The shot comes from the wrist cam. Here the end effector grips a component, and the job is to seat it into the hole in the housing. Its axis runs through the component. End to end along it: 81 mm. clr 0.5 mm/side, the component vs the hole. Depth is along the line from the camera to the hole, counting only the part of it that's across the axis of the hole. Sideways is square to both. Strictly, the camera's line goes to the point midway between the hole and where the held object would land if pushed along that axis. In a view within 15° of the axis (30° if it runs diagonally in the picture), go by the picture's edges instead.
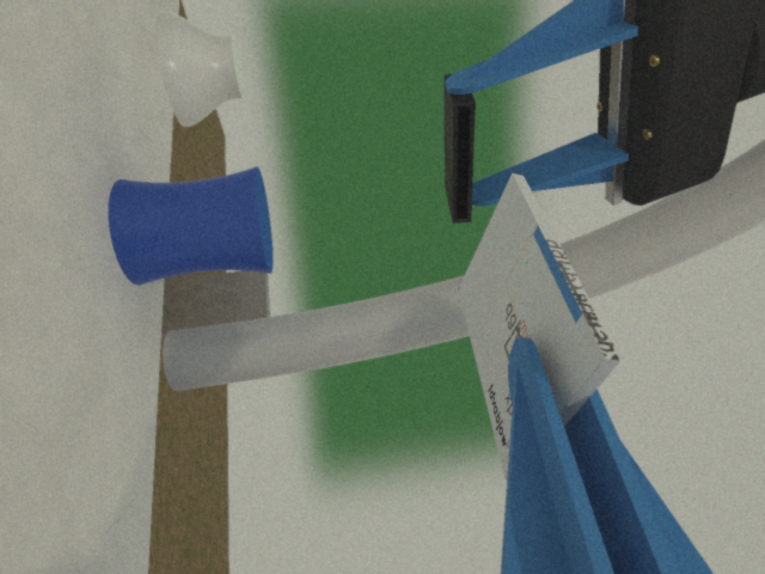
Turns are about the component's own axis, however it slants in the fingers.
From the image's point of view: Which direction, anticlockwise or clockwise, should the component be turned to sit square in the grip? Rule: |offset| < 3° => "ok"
Anticlockwise
